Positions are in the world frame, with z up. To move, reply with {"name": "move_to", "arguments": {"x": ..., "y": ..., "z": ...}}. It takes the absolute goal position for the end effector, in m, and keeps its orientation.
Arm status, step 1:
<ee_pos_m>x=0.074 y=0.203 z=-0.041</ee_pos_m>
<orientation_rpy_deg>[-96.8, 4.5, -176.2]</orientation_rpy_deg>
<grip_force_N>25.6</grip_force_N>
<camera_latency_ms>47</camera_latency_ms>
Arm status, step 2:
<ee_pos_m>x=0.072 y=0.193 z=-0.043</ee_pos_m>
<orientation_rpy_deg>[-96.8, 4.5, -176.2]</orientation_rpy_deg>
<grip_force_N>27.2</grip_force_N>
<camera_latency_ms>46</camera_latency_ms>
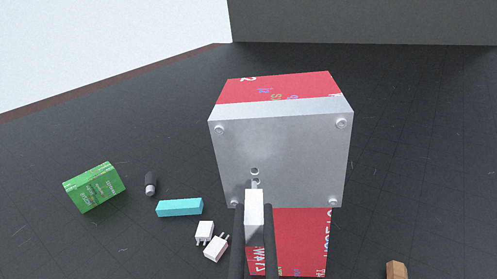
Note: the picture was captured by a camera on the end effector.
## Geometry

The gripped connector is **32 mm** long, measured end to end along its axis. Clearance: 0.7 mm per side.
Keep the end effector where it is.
{"name": "move_to", "arguments": {"x": 0.072, "y": 0.193, "z": -0.043}}

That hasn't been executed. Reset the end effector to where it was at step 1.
{"name": "move_to", "arguments": {"x": 0.074, "y": 0.203, "z": -0.041}}
